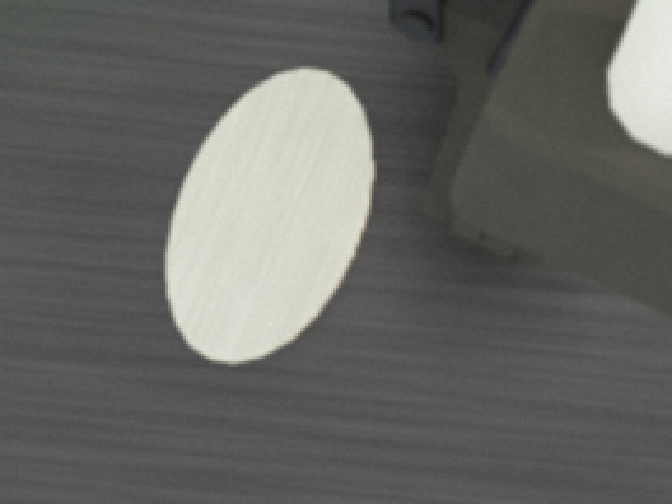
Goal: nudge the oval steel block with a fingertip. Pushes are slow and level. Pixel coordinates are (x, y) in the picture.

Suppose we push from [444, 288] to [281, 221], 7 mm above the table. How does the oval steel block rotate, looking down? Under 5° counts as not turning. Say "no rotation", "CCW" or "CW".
no rotation
